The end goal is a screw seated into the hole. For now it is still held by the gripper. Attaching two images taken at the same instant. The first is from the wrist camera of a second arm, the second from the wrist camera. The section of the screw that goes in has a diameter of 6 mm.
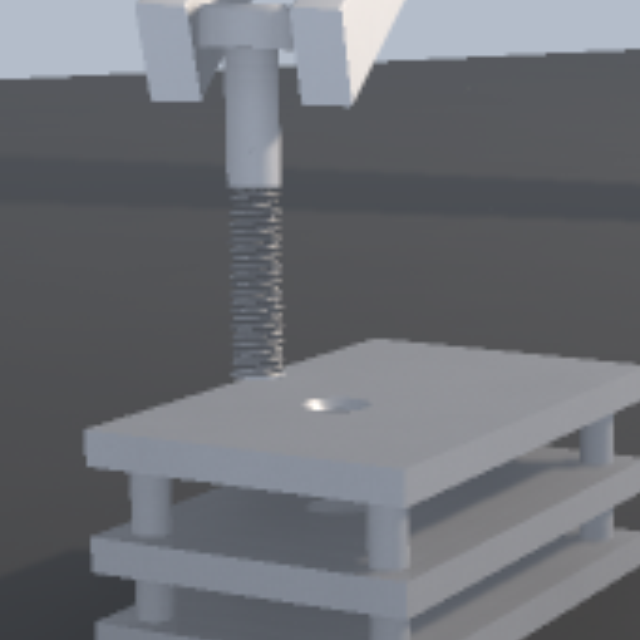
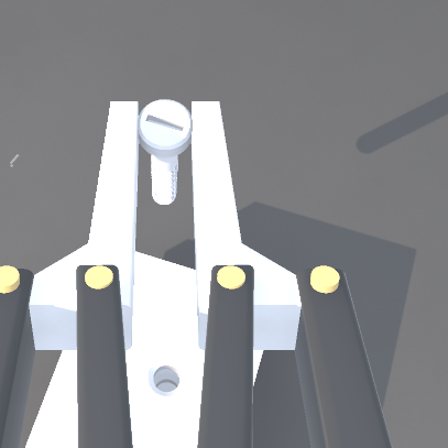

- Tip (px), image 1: [258, 376]
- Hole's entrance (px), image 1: [337, 404]
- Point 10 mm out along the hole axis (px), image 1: [335, 329]
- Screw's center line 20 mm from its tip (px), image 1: [254, 196]
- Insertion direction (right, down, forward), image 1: [-0.02, 0.96, 0.29]
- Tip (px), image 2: [164, 194]
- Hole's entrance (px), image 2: [166, 377]
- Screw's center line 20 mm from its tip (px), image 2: [164, 162]
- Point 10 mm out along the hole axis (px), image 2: [166, 366]
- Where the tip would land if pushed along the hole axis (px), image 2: [164, 213]
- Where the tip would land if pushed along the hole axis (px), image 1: [261, 480]

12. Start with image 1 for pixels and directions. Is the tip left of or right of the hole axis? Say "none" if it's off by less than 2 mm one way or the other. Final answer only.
Left

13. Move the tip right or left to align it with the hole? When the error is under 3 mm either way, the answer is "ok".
Right

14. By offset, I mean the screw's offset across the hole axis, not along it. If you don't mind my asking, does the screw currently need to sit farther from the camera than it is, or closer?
farther

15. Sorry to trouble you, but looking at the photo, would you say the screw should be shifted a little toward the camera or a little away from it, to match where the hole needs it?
away

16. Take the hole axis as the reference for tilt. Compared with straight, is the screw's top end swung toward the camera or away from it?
The top end is swung away from the camera.

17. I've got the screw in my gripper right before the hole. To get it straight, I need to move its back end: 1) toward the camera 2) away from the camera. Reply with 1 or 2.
1

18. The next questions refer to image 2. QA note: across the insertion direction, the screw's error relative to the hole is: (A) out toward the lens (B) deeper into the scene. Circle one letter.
B

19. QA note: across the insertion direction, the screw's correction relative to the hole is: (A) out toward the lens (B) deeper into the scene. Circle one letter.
A
